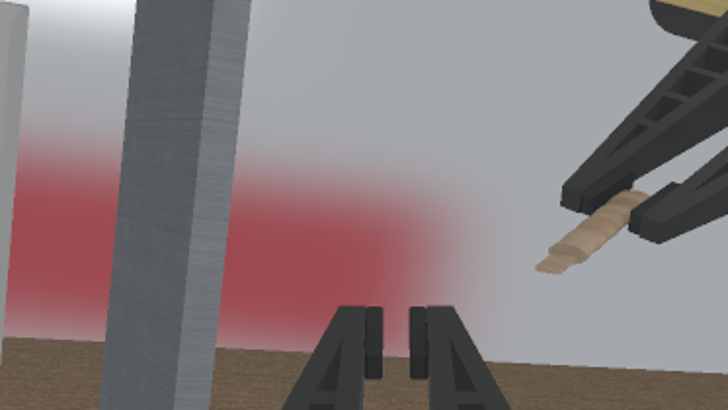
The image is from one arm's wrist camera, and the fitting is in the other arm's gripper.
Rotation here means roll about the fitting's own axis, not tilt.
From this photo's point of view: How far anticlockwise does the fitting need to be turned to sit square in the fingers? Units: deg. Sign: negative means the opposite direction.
-12.6

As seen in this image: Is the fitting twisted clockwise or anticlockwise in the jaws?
Anticlockwise

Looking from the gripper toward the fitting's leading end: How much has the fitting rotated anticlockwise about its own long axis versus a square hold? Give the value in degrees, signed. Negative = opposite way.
-12.6
